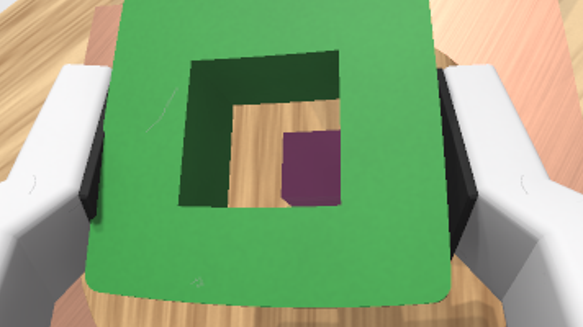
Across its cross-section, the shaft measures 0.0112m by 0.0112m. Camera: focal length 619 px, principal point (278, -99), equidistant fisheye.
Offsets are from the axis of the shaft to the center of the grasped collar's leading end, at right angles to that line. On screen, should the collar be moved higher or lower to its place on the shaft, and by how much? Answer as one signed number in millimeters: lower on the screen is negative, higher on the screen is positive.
+3 mm
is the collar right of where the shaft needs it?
no
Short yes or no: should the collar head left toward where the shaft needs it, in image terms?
No
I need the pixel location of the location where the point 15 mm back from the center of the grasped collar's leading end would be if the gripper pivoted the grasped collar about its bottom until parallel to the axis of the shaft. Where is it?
(267, 131)
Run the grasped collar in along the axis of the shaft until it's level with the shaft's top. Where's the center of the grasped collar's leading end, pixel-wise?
(309, 182)
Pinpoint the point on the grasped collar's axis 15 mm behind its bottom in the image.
(265, 135)
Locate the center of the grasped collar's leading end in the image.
(293, 163)
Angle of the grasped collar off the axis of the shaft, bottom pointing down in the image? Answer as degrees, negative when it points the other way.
-1
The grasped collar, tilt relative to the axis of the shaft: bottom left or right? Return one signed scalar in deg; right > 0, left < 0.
1
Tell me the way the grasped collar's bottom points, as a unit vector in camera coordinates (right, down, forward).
[0.25, 0.60, 0.76]
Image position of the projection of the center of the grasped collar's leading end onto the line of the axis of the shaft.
(300, 141)
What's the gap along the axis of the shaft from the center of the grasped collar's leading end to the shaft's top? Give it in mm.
12 mm
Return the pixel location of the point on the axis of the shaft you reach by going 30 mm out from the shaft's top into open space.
(270, 98)
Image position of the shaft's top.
(316, 163)
